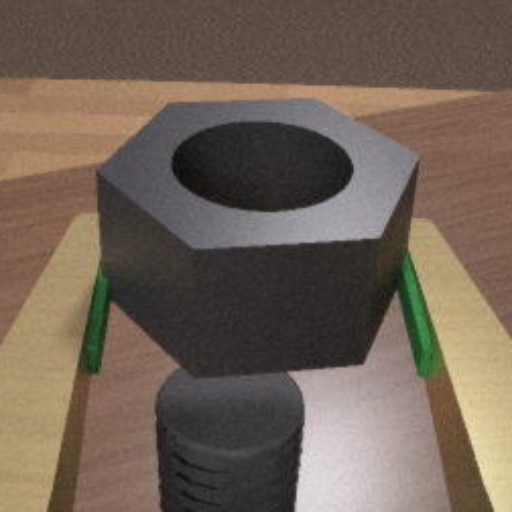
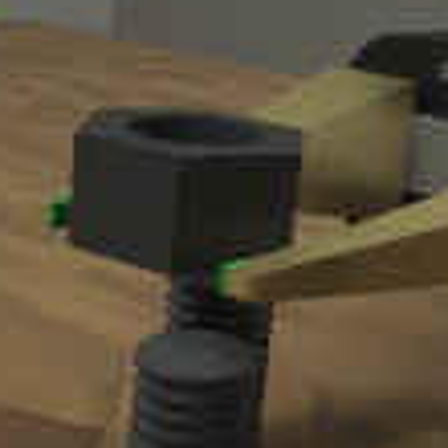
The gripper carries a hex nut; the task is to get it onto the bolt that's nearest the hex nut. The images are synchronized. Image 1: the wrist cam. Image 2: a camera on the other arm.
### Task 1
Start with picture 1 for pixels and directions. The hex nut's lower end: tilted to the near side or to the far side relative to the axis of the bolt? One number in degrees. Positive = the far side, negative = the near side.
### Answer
0

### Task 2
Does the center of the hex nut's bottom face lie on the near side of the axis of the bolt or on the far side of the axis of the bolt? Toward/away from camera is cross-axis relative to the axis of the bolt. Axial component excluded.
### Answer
Far side

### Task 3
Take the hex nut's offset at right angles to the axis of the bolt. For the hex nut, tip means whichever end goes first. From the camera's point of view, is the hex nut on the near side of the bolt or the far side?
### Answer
The far side.
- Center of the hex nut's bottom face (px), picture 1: [256, 285]
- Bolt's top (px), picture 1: [230, 399]
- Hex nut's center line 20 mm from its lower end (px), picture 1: [262, 165]
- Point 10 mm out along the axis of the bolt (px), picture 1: [231, 350]
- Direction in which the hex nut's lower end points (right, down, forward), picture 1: [-0.04, 0.88, 0.48]
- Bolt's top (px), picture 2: [198, 350]
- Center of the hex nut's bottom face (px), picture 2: [184, 241]
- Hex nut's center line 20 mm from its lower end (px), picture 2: [194, 132]
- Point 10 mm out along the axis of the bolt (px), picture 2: [202, 299]
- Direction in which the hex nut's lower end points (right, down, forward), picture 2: [-0.08, 0.96, 0.26]
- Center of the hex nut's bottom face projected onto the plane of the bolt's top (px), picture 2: [175, 347]
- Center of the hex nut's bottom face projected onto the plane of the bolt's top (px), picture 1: [252, 388]
